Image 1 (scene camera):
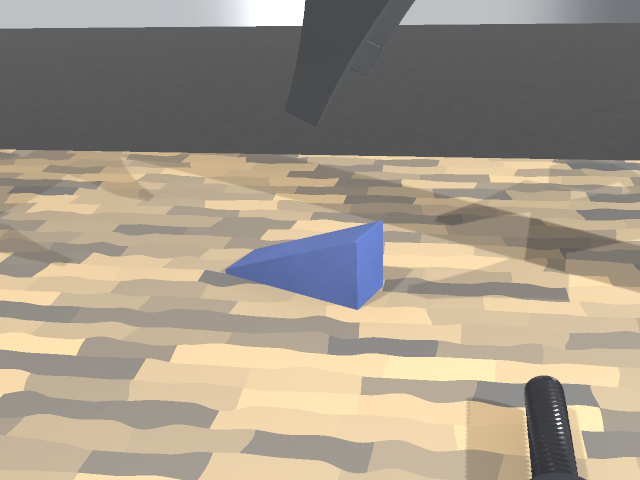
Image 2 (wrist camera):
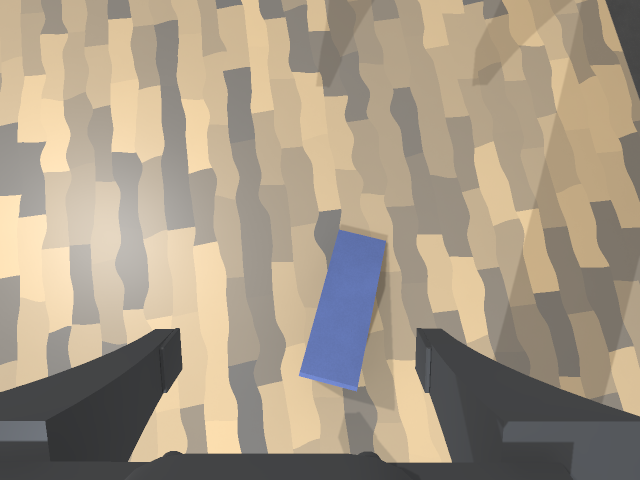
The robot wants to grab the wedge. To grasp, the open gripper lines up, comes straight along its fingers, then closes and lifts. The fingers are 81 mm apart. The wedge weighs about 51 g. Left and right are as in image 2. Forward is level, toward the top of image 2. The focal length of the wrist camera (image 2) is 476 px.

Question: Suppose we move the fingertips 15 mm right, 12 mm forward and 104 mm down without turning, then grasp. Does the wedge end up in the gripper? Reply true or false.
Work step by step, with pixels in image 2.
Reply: Open fingertips: [264, 330] and [408, 330]
Their height above the table: 13 mm
Way in: clear.
The fingers overlap it by 33 mm from their tips.
Width at the pads: 35 mm
Once gripped, the pads press on it head-on.
Weight: about 51 g
Center of mass: [341, 324]
The pads can hold that.
Answer: true
